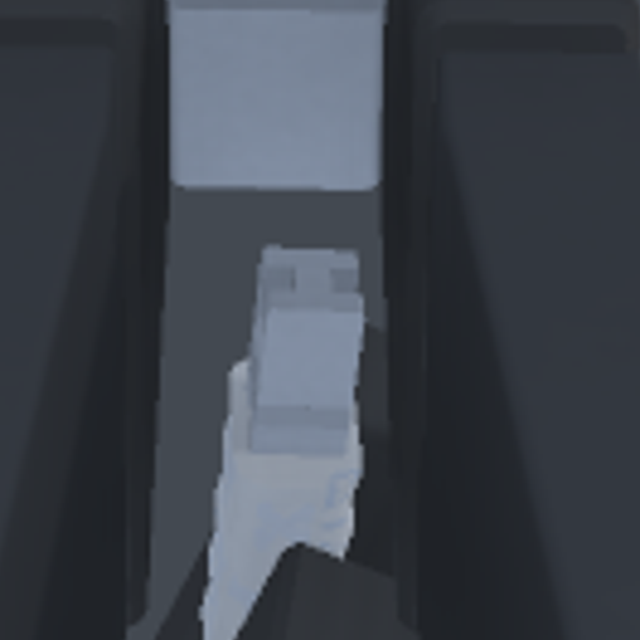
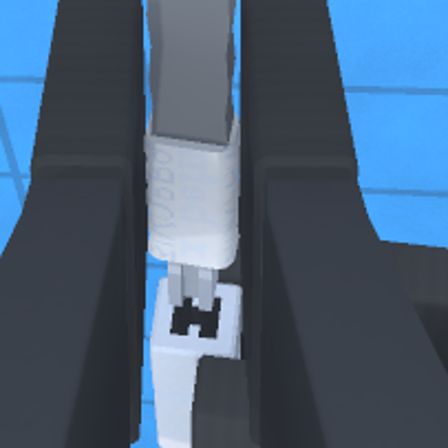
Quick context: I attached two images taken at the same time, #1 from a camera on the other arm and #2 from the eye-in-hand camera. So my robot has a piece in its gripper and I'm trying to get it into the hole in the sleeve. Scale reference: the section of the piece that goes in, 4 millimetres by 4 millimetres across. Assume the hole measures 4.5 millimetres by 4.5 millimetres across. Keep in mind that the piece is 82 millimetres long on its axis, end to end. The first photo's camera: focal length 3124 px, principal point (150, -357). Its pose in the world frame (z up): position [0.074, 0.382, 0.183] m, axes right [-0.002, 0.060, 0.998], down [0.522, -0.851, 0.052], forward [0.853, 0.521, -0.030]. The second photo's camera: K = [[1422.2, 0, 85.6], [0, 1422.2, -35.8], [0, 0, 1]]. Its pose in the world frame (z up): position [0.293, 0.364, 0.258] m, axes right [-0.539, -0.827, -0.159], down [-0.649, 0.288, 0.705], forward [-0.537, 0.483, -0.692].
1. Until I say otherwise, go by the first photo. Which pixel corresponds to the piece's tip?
(313, 279)
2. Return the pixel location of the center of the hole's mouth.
(275, 129)
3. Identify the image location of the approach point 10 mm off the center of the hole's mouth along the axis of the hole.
(274, 322)
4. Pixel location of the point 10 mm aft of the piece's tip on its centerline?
(289, 461)
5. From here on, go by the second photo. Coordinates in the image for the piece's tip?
(193, 290)
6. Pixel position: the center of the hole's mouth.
(195, 315)
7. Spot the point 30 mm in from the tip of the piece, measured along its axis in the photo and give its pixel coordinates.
(192, 65)
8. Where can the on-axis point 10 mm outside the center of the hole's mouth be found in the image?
(193, 261)
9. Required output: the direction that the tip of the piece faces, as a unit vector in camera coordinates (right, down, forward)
[0.06, 0.74, 0.67]
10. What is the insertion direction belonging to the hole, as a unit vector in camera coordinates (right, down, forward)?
[0.08, 0.67, 0.73]
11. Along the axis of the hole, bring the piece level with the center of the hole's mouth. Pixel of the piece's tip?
(195, 330)
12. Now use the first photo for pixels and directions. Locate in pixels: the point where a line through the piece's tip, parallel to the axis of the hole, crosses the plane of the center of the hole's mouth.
(315, 132)
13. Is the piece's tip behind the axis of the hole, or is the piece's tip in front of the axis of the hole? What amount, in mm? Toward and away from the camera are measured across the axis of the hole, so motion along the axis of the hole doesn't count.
In front, 0.1 mm
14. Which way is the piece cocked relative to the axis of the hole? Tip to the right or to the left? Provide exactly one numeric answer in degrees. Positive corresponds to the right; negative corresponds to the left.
5
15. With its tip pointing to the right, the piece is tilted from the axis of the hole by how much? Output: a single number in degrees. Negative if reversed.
5
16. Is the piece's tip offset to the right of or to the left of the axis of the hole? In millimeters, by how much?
Right, 1.6 mm
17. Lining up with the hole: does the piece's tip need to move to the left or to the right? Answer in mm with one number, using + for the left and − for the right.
1.6
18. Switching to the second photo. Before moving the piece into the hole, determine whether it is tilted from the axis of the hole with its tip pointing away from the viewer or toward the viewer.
Toward
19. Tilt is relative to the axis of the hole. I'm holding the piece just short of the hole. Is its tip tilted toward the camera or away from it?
Toward the camera.
